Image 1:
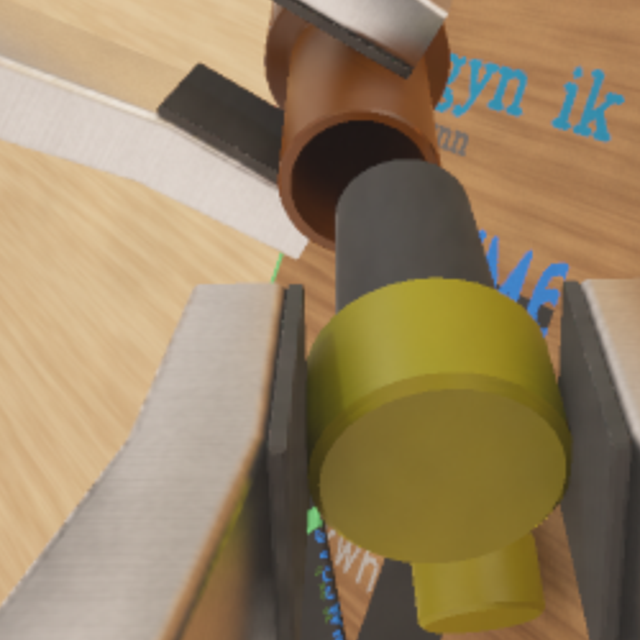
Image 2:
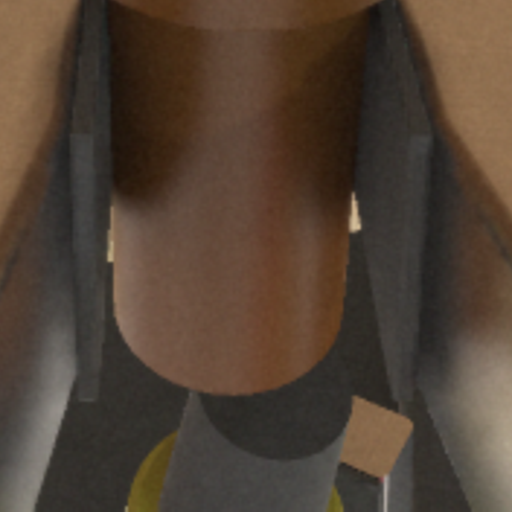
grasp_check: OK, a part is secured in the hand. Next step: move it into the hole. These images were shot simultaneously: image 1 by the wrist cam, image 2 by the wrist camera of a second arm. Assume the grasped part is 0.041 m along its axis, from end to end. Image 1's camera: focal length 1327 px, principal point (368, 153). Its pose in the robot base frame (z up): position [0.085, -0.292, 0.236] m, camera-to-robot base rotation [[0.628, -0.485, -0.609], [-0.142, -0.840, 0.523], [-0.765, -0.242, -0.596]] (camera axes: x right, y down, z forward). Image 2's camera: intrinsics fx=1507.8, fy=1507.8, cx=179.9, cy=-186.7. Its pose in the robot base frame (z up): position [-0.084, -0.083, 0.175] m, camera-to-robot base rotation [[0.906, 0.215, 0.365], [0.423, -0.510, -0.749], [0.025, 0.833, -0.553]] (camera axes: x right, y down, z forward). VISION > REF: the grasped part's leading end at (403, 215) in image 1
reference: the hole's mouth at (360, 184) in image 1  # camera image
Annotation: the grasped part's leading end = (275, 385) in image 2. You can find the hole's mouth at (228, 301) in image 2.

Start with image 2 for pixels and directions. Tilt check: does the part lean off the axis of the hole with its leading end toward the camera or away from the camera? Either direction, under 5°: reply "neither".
Toward
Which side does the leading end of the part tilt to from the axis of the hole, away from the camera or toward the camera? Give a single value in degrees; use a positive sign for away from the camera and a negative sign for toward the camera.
-6
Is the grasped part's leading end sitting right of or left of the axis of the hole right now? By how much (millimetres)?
4.8 mm right
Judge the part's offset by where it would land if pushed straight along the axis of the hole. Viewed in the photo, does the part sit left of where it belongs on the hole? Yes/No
No
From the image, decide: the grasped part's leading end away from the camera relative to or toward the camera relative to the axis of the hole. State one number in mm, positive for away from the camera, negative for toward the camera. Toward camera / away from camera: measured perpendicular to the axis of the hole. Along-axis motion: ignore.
3.0
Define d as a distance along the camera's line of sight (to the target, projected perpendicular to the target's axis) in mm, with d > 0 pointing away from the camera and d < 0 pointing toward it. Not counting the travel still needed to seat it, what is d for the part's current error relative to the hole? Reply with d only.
3.0
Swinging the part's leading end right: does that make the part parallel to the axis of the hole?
No
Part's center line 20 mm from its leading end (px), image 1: (420, 330)
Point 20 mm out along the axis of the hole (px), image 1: (362, 261)
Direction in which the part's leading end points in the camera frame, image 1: [-0.07, -0.55, 0.84]
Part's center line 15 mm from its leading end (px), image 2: (253, 464)
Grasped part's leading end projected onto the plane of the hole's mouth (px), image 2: (281, 280)
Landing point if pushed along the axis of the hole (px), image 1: (398, 162)
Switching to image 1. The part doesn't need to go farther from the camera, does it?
Yes, it does.
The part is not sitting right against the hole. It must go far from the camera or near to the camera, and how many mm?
Far from the camera, by 2.9 mm.
